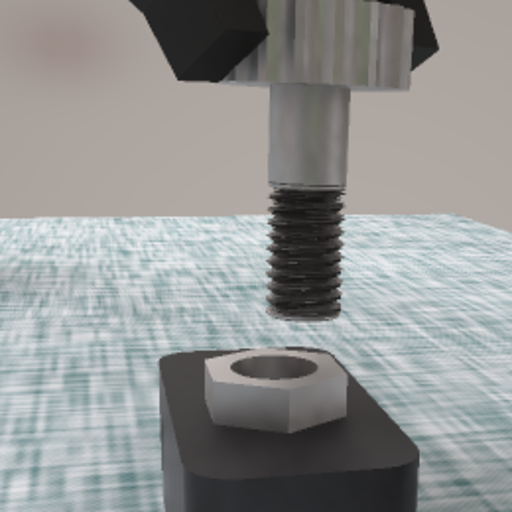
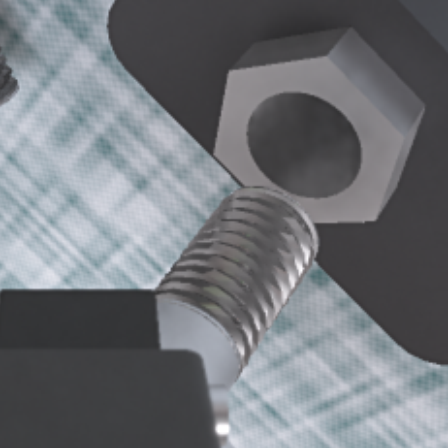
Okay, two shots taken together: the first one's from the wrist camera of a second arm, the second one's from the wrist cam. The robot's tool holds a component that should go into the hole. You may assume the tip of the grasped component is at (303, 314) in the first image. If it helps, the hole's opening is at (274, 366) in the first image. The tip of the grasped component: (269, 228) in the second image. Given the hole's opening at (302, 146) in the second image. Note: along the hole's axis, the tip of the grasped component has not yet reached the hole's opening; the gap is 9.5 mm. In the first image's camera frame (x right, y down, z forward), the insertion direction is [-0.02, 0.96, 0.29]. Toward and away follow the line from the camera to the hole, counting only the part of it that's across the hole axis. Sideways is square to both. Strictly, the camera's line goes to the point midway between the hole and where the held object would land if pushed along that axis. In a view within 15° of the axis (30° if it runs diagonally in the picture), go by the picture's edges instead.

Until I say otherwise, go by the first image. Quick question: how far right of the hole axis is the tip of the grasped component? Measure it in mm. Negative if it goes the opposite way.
5.8
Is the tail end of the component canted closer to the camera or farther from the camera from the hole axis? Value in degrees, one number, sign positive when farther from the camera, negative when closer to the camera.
1
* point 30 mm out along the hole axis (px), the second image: (209, 270)
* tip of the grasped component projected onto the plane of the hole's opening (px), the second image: (295, 192)
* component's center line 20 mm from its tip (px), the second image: (206, 316)
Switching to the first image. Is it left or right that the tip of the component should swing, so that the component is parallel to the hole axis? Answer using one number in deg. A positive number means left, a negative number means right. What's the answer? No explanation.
-1
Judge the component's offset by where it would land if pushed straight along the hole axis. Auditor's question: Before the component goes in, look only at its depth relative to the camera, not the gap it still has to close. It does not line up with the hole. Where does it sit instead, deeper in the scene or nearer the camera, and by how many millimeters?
Deeper in the scene, 6.1 mm
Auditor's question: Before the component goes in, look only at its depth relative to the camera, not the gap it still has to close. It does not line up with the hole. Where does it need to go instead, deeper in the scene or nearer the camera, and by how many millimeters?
Nearer the camera, 6.1 mm
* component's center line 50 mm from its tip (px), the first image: (311, 56)
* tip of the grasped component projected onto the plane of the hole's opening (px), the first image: (302, 358)
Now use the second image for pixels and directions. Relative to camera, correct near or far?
Near
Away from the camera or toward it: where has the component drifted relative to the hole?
Away from it
